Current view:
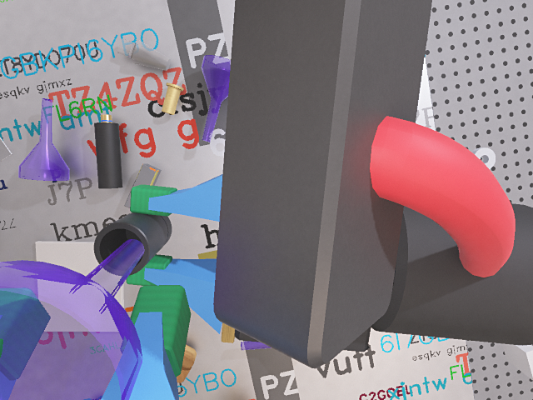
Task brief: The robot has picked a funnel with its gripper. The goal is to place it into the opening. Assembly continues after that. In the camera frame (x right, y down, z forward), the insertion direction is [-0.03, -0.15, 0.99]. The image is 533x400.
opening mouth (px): [121, 249]
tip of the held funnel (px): [133, 249]
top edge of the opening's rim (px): [120, 228]
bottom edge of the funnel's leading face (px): [134, 259]
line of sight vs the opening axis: 26°
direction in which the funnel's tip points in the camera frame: [-0.07, -0.20, 0.98]
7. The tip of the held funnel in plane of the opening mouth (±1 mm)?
no
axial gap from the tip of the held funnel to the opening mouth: 4.9 mm
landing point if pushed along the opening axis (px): [137, 245]
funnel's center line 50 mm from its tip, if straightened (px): [55, 313]
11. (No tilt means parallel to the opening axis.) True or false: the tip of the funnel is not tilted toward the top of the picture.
False
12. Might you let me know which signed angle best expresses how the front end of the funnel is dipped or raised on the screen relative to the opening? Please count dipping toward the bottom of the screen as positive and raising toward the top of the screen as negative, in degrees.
-3°
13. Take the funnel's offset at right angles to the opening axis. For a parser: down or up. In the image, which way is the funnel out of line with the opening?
up
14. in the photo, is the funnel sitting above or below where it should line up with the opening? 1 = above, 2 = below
1
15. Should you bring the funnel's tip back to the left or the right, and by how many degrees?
The right, 2°
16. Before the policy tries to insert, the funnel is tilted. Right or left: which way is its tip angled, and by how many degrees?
Left, 2 degrees
